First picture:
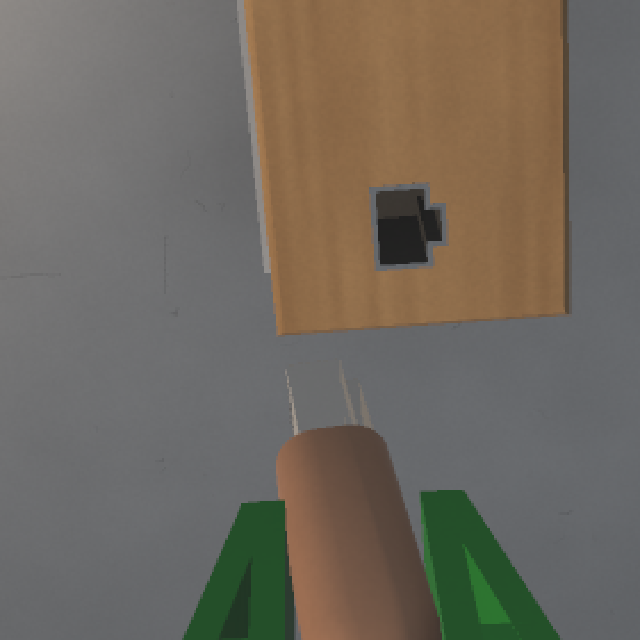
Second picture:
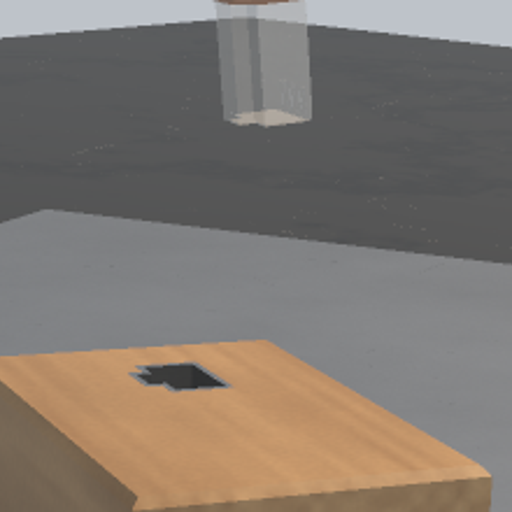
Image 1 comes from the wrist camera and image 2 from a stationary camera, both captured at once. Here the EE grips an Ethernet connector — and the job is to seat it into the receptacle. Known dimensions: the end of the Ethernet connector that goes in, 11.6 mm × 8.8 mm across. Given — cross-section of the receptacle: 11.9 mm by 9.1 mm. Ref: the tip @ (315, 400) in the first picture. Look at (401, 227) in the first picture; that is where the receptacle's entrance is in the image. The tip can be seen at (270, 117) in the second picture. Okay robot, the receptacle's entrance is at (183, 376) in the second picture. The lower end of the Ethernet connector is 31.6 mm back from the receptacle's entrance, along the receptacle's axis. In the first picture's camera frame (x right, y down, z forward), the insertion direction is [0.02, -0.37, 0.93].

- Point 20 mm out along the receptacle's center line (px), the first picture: (415, 298)
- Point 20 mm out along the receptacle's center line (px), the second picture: (186, 221)
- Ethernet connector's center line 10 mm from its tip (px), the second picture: (265, 38)
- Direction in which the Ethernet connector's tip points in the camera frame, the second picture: [0.05, 0.92, 0.39]
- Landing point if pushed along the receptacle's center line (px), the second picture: (263, 358)
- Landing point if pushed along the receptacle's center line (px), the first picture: (309, 274)
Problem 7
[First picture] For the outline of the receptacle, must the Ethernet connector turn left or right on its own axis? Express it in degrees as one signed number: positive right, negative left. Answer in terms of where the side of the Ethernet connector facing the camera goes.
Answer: 0
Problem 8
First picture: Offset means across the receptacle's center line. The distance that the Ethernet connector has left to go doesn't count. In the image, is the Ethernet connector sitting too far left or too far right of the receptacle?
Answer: Left
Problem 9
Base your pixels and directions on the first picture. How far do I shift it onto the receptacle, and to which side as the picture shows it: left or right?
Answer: 14 mm to the right
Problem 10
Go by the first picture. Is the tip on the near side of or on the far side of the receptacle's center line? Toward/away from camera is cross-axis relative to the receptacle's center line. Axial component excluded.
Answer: Far side
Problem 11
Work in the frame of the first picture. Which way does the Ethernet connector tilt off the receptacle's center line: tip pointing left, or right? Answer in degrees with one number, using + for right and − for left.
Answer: -6
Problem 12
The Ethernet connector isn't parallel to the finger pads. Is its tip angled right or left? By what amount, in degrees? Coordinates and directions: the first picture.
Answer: 6° left
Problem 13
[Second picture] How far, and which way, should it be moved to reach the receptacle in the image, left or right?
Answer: 10 mm left
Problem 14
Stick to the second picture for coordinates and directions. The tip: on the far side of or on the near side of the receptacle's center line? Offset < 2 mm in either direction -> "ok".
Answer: Far side
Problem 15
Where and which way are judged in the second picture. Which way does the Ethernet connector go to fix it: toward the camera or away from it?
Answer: Toward the camera, 11 mm.
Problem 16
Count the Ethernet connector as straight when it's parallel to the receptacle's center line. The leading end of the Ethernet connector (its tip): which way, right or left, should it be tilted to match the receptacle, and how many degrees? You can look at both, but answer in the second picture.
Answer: Left, 6°
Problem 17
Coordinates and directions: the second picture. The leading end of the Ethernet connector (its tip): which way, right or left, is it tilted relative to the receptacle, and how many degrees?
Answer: Right, 6°
